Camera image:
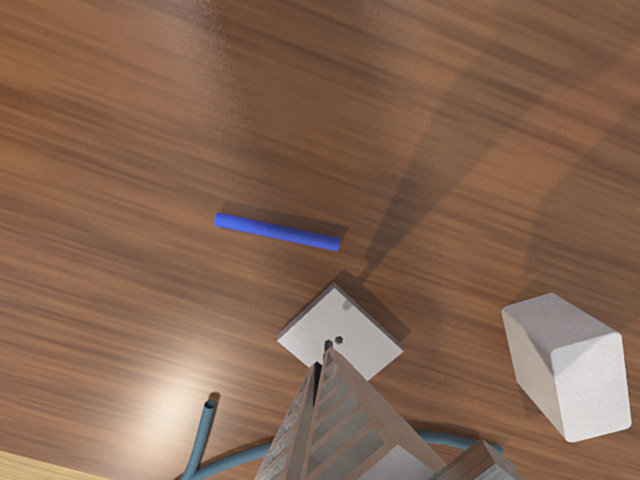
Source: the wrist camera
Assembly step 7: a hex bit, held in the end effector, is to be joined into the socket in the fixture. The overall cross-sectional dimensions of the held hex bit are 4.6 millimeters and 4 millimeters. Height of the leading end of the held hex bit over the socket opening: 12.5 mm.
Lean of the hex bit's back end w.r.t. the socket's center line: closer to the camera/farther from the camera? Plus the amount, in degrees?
Unclear from this view: somewhere between 13° closer and 25° farther. A closer look or another angle would help.
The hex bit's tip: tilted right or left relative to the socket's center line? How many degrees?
Unclear from this view: probably between 15° left and 20° right. A closer look or another angle would help.
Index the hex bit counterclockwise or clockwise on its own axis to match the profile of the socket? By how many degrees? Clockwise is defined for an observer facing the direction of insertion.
Unclear from this view: somewhere between 14° clockwise and 18° counterclockwise. A closer look or another angle would help.
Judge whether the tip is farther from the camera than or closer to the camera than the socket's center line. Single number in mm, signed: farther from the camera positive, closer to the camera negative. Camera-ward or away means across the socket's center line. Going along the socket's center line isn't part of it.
-6.9
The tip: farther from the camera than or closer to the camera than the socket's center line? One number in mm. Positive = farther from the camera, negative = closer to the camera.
-6.9
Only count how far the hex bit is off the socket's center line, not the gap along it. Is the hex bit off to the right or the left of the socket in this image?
The left
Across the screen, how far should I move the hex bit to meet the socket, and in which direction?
5.7 mm to the right
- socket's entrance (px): x=339, y=340
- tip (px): x=328, y=343
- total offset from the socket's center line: 8.9 mm
